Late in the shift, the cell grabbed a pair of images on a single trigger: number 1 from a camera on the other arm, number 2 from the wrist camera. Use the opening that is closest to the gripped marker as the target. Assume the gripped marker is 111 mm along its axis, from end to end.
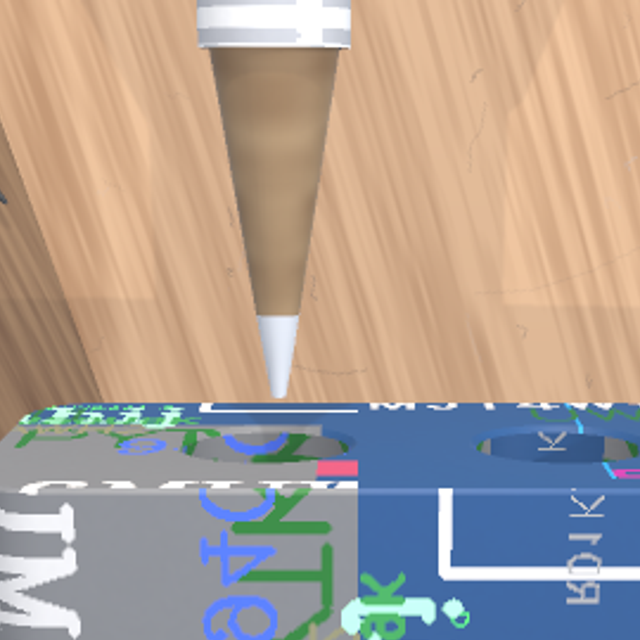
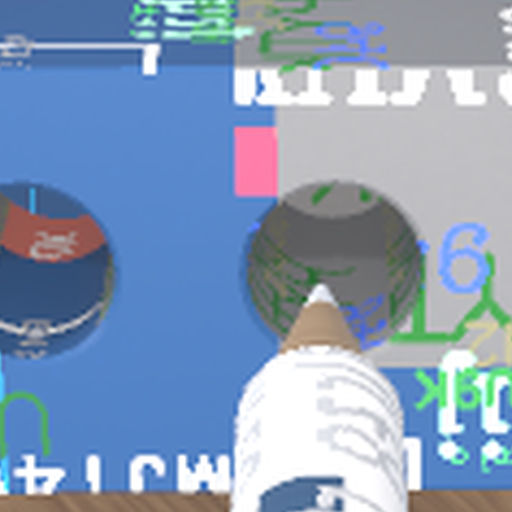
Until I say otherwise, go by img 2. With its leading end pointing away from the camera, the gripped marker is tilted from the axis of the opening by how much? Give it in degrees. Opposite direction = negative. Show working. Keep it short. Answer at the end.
If it were straight, the gripped marker would be seen about 20° from end-on
It's seen about 20° from end-on
Its rear end leans 20 - 20 = 0°
Answer: 0
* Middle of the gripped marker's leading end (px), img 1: [278, 396]
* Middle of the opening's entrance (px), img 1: [266, 443]
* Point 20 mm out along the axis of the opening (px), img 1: [260, 189]
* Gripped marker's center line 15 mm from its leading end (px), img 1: [276, 204]
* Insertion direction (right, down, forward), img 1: [0.00, 0.94, 0.35]
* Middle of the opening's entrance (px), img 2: [335, 274]
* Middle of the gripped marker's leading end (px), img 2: [321, 291]
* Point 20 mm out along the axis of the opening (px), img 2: [336, 369]
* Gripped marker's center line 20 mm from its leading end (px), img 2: [320, 390]
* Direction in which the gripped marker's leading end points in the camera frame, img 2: [0.00, -0.51, 0.86]
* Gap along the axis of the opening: 3.8 mm
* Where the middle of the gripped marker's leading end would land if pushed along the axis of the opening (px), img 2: [320, 274]
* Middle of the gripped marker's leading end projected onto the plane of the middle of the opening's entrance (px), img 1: [279, 443]
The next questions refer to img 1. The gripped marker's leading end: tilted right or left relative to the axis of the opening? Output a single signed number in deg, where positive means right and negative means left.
0
